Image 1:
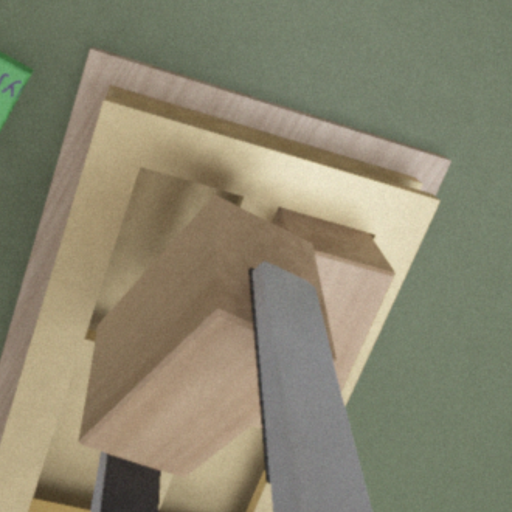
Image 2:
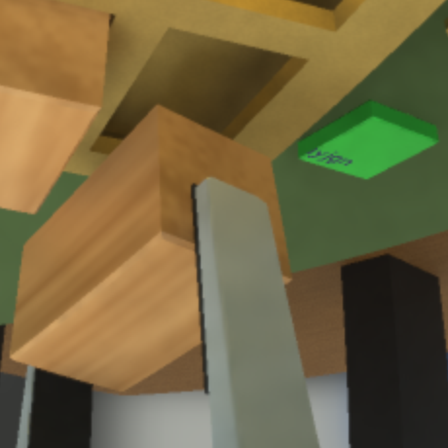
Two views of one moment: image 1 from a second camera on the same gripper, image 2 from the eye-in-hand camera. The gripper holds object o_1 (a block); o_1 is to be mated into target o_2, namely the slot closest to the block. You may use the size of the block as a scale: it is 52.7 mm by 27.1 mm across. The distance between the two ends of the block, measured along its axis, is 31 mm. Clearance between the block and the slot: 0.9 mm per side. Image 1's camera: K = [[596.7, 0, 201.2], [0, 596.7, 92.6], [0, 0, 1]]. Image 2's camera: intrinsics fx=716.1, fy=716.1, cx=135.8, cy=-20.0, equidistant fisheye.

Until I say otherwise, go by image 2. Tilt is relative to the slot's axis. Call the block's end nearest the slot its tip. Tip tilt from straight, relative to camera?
18° away from the camera.
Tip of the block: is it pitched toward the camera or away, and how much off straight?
Away, 18°
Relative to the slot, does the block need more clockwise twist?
No.
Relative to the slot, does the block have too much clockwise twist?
Yes.
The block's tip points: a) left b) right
a
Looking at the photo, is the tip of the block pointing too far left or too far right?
It's pointing too far left.
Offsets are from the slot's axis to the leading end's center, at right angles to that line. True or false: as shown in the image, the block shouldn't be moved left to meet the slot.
True
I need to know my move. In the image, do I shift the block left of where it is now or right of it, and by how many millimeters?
Right of it, 9.6 mm
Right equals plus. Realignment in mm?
9.6 mm
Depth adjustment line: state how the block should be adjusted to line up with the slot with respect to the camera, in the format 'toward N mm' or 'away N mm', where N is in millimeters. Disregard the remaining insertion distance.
toward 7.2 mm
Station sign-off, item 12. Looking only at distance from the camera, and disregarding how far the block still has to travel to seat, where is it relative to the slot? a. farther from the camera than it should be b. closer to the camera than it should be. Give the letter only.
a
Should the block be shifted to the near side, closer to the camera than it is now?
Yes
